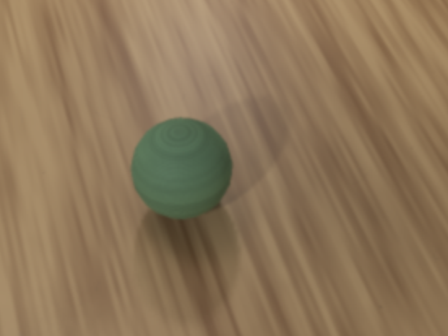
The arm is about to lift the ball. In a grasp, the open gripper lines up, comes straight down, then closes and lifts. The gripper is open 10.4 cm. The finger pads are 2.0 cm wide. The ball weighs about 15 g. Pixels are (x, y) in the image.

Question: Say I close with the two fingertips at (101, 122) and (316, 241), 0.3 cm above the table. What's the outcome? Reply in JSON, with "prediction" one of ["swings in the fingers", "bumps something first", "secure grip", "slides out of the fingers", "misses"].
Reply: {"prediction": "secure grip"}
